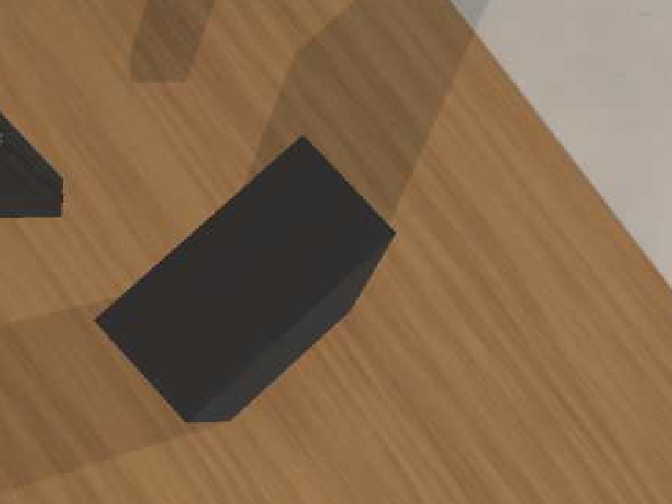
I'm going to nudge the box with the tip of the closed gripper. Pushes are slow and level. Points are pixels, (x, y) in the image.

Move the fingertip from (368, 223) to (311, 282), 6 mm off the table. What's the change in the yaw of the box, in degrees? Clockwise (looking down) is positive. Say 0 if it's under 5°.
0
